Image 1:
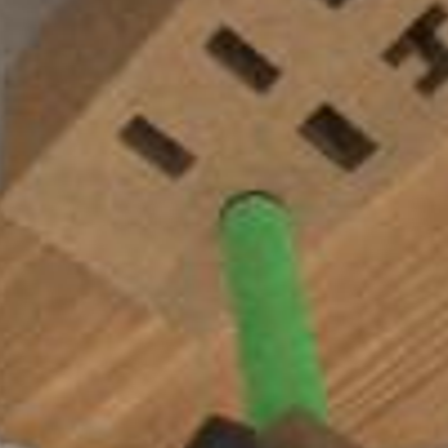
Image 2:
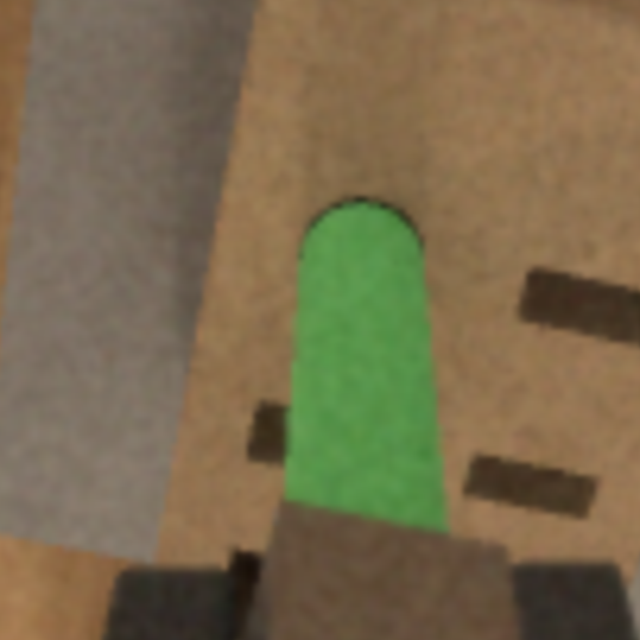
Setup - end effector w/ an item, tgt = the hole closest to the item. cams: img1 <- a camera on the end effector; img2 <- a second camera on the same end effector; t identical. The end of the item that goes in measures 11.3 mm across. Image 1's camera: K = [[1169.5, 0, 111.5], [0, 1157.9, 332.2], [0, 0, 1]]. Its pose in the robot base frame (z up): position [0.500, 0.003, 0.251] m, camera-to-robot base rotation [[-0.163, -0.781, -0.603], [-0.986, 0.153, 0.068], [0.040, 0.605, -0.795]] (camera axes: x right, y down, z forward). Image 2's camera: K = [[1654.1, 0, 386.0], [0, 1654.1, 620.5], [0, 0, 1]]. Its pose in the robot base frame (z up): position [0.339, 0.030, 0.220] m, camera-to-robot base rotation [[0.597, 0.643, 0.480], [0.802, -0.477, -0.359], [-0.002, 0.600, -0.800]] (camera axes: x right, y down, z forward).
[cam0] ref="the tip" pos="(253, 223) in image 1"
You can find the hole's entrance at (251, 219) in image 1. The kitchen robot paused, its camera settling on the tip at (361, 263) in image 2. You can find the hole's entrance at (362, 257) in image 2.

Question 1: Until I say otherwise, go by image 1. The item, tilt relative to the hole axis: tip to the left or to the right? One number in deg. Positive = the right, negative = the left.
3
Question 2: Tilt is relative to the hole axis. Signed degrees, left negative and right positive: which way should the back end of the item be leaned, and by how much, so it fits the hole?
+3°
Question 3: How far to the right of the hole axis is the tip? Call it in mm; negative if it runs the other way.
0.0
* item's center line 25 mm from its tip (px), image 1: (268, 311)
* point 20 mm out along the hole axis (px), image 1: (268, 284)
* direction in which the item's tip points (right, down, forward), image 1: [0.00, -0.63, 0.78]
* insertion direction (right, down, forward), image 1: [-0.04, -0.61, 0.79]
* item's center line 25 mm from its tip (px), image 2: (363, 386)
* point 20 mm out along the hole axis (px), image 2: (358, 360)
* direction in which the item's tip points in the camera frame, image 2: [-0.02, -0.57, 0.82]
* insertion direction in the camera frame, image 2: [0.00, -0.60, 0.80]
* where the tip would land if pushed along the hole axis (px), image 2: (361, 257)
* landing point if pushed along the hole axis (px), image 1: (251, 219)
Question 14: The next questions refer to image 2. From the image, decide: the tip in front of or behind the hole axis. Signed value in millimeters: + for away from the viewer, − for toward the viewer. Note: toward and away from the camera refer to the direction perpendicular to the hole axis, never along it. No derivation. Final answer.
0.0
